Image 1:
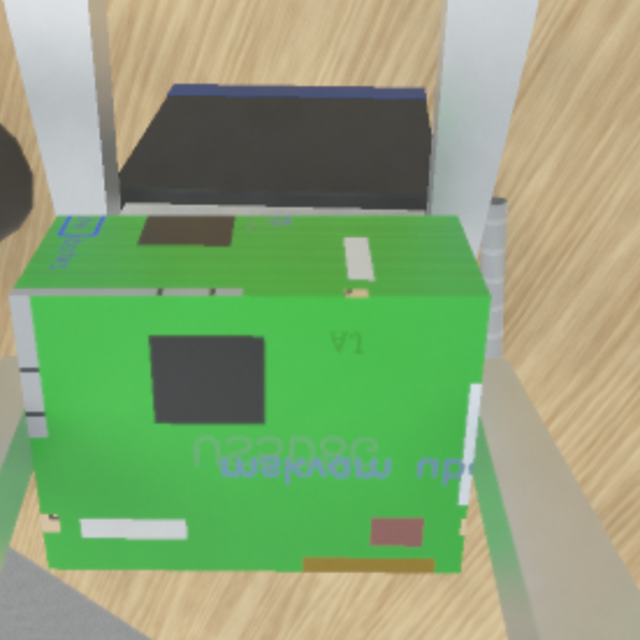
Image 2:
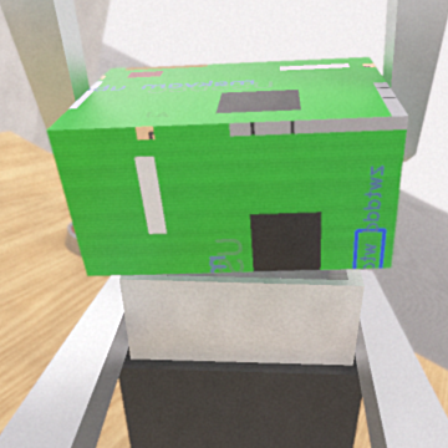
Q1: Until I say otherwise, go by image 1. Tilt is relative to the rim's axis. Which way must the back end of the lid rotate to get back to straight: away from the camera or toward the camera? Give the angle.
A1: Away from the camera, 3°
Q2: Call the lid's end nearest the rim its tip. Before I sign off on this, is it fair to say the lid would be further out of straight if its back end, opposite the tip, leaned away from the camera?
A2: No
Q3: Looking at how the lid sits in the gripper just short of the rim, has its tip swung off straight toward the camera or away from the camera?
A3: Its tip has swung 3° away from the camera.
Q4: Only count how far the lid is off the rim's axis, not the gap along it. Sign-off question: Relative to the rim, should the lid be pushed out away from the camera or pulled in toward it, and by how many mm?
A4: Out away from the camera, 8.5 mm
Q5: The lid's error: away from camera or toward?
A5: Toward the camera.
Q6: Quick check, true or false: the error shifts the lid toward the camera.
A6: True
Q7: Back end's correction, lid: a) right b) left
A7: b
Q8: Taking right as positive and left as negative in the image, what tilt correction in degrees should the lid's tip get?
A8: 3°
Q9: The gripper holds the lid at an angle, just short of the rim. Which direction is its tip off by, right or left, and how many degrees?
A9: Left, 3 degrees
